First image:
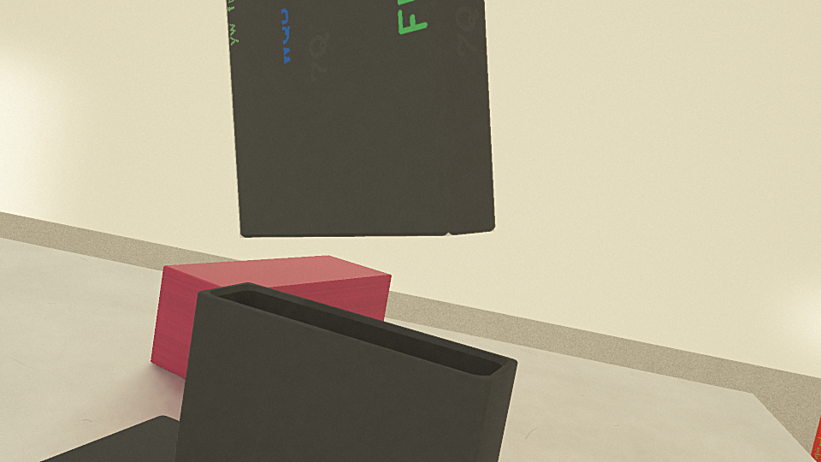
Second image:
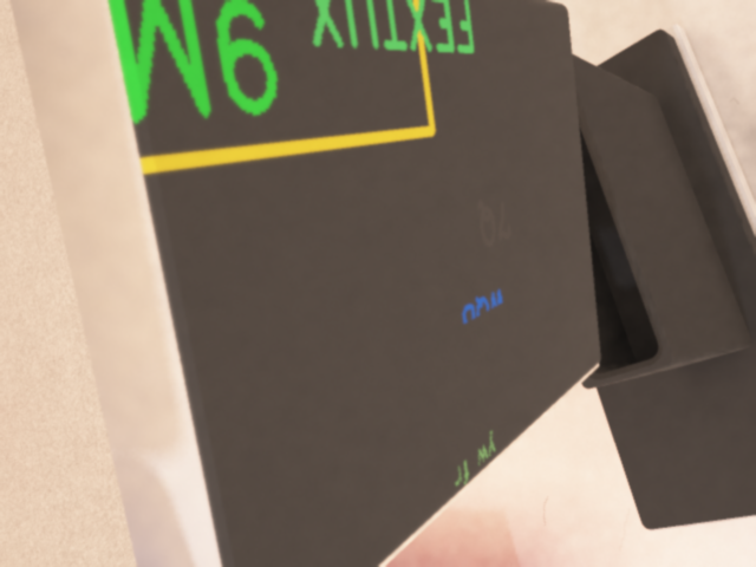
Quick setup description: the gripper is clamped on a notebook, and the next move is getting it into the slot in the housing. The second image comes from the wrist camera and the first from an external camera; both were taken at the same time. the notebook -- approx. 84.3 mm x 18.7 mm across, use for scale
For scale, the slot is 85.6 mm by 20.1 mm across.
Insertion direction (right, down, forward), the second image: [0.66, 0.00, 0.75]

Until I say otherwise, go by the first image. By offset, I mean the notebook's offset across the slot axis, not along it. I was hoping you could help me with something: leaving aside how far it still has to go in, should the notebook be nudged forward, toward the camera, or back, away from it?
back

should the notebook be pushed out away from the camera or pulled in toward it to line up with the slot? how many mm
pushed out away from the camera, 7.0 mm
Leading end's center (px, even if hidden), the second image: [548, 194]
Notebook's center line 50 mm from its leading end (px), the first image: [344, 48]

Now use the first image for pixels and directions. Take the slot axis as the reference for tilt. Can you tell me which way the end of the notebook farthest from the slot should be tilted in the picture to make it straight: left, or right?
Right
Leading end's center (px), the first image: [354, 234]
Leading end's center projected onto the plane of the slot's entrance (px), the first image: [338, 329]

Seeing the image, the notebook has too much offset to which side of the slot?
The left

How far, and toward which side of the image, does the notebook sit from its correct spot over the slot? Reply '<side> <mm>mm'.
left 3.8mm
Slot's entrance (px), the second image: [571, 215]
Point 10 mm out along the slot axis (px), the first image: [359, 290]
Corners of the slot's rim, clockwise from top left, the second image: [495, 95], [553, 58], [660, 356], [589, 377]
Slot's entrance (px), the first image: [353, 324]
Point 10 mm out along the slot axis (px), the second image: [553, 212]
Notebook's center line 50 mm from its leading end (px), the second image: [441, 230]

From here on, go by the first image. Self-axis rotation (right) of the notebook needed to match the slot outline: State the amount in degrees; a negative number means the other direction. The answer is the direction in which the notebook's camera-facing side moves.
+20.1

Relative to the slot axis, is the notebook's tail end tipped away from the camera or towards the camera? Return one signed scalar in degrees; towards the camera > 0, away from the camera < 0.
-6.2

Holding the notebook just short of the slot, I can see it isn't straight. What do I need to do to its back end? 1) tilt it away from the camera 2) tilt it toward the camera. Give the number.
2
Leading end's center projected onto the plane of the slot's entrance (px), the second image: [597, 204]

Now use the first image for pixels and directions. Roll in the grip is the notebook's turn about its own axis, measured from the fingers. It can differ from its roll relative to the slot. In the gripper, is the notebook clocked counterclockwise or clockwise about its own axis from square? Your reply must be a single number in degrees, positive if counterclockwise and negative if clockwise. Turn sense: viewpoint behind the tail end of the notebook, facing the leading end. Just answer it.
+0.6

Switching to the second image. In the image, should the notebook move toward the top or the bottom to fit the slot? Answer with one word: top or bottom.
bottom
